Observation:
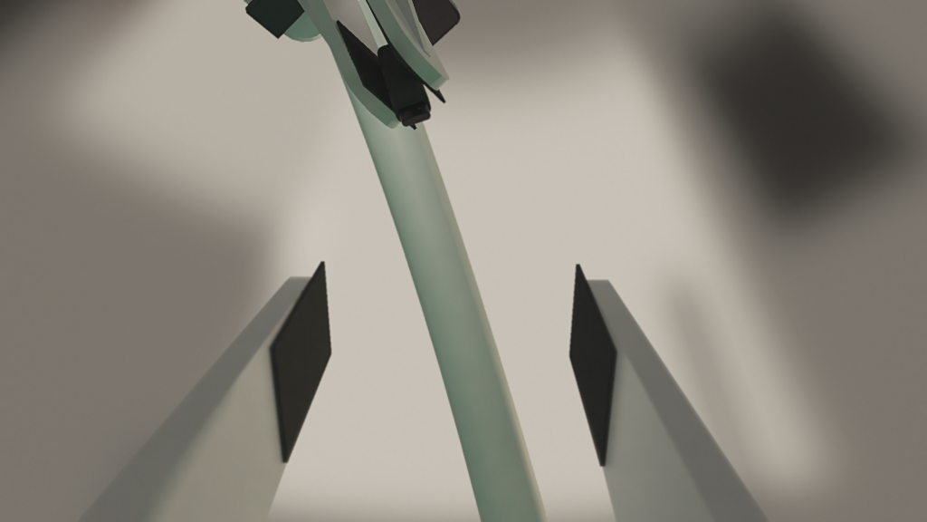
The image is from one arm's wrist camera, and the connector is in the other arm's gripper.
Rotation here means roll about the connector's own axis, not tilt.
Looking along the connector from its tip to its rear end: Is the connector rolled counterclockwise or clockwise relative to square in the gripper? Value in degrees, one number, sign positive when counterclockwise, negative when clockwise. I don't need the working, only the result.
-26
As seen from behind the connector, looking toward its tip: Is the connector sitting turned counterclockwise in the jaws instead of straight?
Yes
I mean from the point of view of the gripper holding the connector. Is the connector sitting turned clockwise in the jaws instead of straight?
No
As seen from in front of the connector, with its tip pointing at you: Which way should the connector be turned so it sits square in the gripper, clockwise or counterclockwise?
Counterclockwise
